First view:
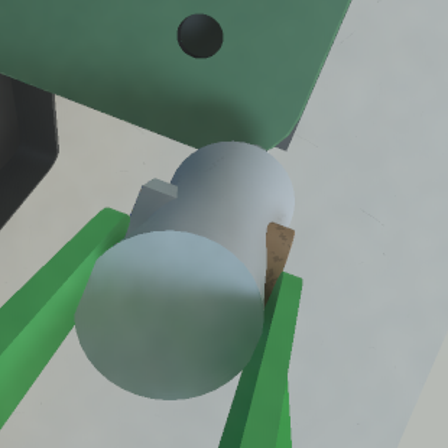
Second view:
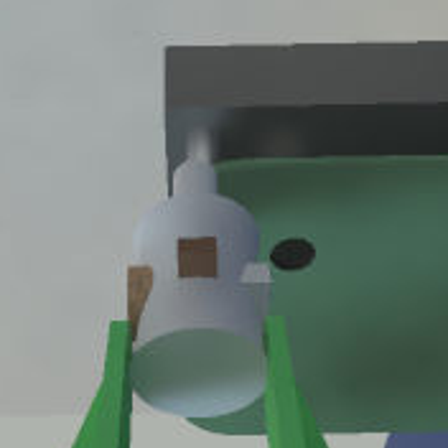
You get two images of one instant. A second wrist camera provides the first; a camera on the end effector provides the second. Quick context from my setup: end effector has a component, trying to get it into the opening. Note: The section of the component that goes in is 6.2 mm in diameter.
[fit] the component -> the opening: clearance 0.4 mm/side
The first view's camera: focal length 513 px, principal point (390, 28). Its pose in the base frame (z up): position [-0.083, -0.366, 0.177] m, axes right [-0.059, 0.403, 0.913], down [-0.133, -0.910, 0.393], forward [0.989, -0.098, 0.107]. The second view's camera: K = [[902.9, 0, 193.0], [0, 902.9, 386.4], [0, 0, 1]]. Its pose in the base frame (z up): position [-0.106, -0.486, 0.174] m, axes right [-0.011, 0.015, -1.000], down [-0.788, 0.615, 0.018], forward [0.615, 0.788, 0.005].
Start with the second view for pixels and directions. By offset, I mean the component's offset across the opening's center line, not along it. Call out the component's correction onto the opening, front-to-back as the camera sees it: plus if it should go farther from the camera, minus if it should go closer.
+17.1 mm

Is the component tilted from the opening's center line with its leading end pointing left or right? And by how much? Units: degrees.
0°

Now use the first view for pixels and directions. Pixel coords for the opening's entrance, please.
(200, 36)

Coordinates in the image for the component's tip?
(252, 162)

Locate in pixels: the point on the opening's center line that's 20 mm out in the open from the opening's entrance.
(147, 61)

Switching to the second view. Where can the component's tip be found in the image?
(195, 176)

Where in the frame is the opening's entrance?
(292, 254)

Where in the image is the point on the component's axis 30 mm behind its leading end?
(198, 334)

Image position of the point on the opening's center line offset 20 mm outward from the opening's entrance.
(303, 352)

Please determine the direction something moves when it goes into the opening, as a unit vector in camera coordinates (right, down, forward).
[-0.01, -0.79, 0.62]

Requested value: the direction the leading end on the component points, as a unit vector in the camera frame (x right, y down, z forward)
[-0.01, -0.79, 0.62]

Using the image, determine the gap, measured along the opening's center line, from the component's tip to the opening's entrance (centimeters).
0.01 cm

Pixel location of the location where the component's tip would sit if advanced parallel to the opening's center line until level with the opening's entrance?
(195, 175)

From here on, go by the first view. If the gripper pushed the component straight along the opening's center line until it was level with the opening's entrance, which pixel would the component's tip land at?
(252, 161)
